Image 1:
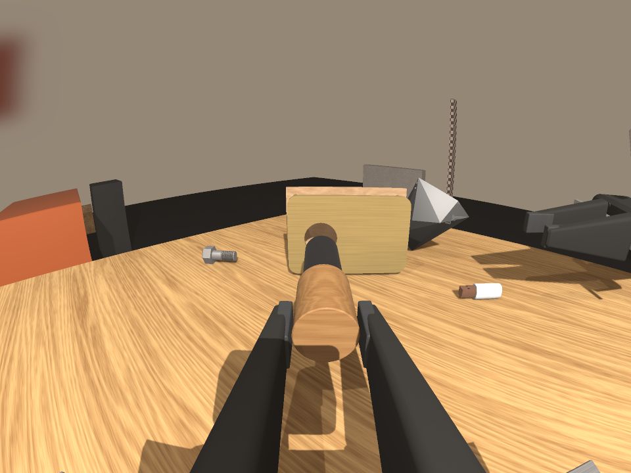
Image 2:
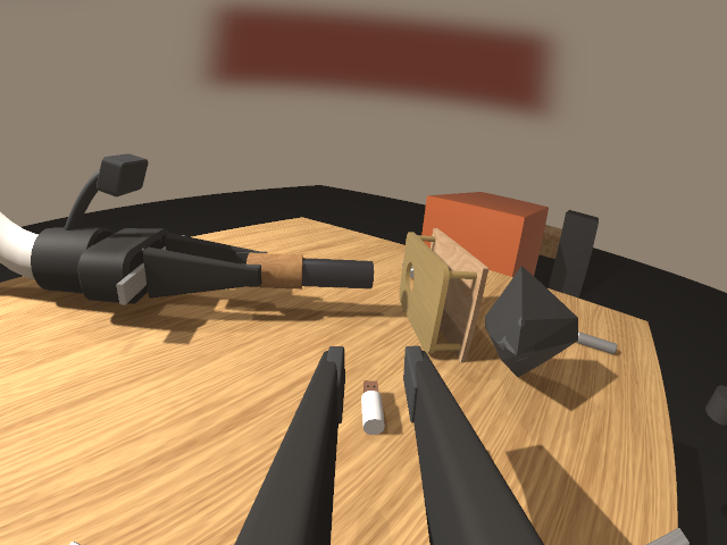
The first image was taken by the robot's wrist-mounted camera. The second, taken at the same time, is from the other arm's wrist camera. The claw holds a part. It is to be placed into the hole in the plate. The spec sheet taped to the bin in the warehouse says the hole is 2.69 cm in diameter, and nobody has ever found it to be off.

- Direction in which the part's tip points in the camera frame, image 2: [0.99, 0.04, 0.14]
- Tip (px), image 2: x=371, y=274
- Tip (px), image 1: x=321, y=251
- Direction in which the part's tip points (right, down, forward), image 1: [0.00, -0.30, 0.95]
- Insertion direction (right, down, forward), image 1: [0.00, -0.30, 0.95]
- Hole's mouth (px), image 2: x=409, y=277
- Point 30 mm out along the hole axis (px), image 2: x=375, y=276
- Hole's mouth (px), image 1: x=320, y=238
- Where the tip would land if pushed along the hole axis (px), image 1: x=320, y=237
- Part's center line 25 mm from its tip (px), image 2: x=341, y=273
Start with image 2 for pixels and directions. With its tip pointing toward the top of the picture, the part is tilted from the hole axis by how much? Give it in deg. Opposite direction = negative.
0
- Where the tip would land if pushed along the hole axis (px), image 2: x=409, y=276
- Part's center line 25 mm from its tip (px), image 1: x=322, y=264
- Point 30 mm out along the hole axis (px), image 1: x=321, y=251
